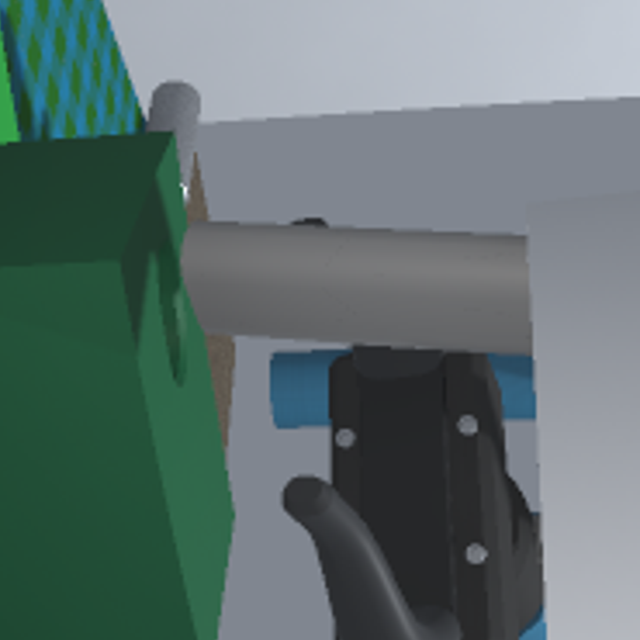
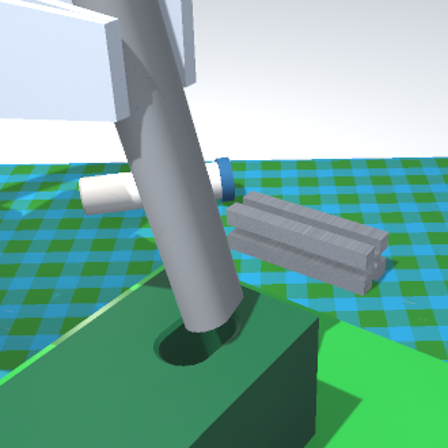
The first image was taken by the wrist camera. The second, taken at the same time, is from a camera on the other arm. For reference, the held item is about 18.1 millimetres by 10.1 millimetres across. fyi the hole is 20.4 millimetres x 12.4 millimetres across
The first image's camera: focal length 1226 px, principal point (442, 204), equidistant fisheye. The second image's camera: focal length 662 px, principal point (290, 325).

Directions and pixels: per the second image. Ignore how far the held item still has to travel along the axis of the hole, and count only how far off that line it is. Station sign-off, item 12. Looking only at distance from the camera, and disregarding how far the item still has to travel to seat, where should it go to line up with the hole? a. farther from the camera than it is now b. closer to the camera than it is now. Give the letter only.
b

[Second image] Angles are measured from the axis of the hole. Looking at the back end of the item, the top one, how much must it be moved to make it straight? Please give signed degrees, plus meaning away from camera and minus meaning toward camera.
-11°

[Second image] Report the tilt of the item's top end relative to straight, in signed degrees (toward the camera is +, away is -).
-11°

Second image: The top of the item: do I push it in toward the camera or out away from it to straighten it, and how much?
In toward the camera, 11 degrees

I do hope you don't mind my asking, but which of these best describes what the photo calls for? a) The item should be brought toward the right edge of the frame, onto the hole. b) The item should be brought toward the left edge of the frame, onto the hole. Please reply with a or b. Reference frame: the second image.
b

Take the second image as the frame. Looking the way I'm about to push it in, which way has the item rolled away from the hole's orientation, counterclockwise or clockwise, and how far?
Counterclockwise, 16°.

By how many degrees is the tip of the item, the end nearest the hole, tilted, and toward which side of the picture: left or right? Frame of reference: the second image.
11° to the right

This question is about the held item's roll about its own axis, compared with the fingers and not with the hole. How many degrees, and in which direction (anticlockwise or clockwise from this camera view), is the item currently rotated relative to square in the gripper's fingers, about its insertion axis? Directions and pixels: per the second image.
9°, anticlockwise

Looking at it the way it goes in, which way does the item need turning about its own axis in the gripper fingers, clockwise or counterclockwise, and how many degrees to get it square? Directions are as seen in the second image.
9° clockwise

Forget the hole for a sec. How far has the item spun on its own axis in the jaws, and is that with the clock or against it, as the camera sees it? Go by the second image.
9 degrees against the clock
